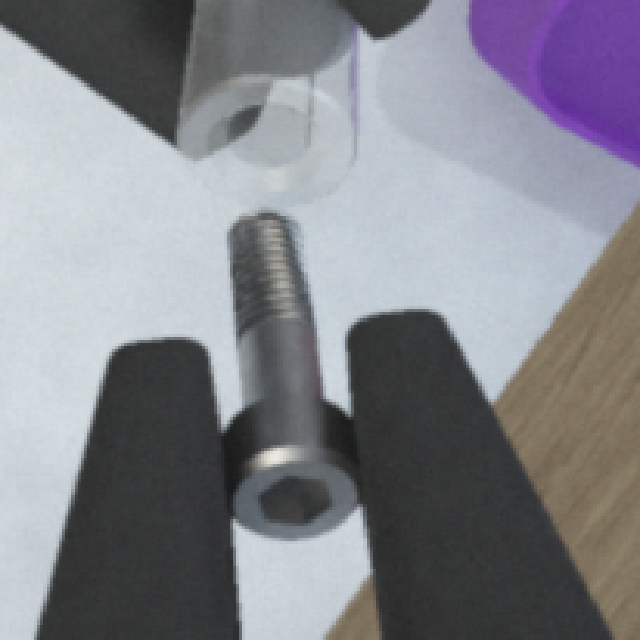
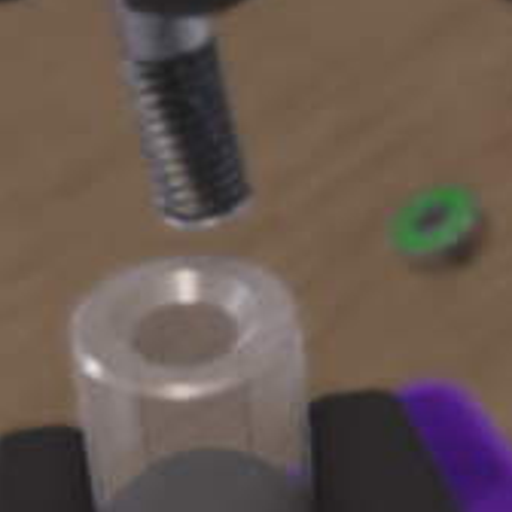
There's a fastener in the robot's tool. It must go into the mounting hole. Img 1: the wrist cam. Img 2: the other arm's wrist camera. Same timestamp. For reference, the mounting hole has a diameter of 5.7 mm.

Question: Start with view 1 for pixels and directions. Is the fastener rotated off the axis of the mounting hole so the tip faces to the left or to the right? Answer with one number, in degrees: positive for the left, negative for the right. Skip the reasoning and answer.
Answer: 8

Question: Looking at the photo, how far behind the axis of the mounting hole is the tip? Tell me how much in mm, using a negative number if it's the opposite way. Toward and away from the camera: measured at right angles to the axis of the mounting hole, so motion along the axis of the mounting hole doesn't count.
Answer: 2.9

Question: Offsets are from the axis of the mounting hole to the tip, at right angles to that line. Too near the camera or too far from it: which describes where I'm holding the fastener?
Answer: Too far from it.

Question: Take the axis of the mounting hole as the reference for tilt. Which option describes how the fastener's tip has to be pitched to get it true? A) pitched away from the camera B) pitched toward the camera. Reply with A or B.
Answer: B

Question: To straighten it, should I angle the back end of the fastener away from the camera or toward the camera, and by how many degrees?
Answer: Away from the camera, 2 degrees
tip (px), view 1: [264, 234]
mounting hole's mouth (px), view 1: [266, 148]
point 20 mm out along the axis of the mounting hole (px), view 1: [248, 387]
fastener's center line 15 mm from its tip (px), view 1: [285, 417]
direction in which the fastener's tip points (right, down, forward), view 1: [-0.06, -0.53, 0.84]
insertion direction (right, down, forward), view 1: [0.08, -0.56, 0.83]
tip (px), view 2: [207, 206]
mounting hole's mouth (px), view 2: [183, 316]
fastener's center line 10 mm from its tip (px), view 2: [164, 33]
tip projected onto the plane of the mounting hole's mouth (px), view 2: [215, 287]
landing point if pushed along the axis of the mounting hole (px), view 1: [268, 180]
